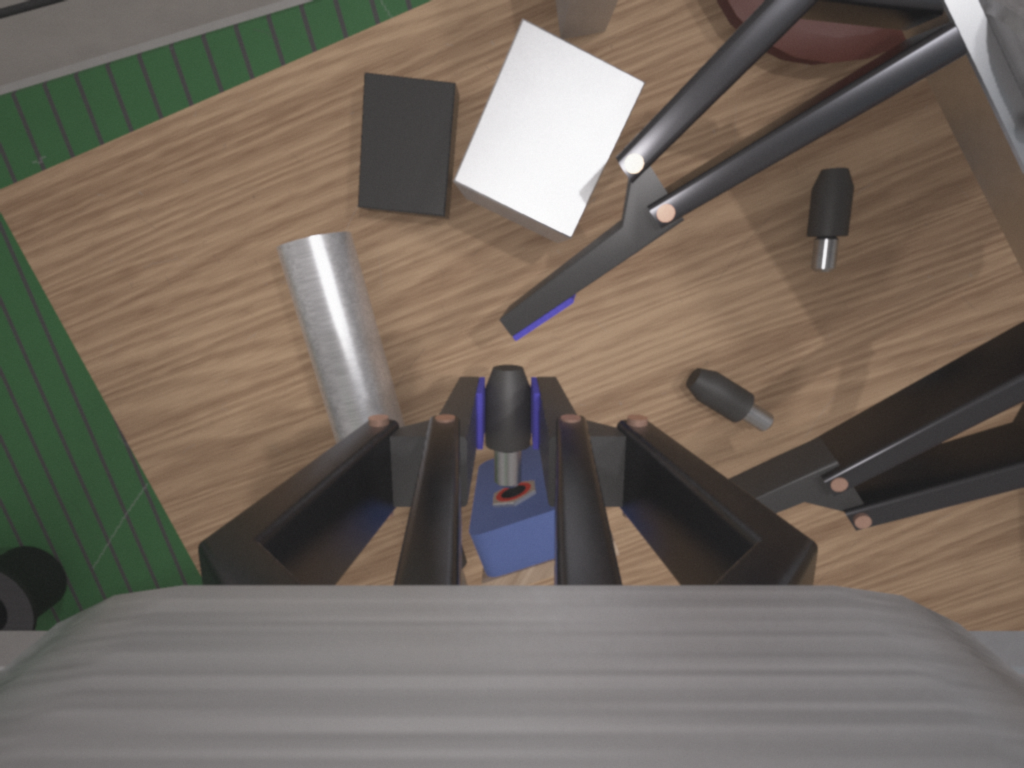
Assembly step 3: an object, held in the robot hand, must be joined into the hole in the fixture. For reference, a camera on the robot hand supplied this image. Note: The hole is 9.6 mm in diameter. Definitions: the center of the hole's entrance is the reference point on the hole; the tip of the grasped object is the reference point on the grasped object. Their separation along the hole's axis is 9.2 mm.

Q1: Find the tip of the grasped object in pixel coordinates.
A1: (507, 484)

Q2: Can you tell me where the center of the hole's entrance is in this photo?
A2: (513, 491)

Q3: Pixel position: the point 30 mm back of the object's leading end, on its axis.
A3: (507, 396)

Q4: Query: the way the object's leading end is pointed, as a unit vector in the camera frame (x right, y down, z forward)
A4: [0.00, 0.97, 0.23]

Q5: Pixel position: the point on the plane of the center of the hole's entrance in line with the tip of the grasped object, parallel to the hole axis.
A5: (517, 508)

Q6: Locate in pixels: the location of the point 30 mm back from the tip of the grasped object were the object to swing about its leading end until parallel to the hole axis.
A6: (476, 401)

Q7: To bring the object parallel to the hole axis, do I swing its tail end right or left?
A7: left

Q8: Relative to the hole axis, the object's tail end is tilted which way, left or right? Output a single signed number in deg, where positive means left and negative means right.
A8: -19.3

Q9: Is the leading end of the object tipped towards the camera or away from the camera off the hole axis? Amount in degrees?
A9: away, 4.2 degrees

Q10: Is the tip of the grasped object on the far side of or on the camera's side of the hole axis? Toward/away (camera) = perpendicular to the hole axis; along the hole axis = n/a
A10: camera's side

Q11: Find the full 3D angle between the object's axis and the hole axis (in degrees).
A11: 19.8 degrees
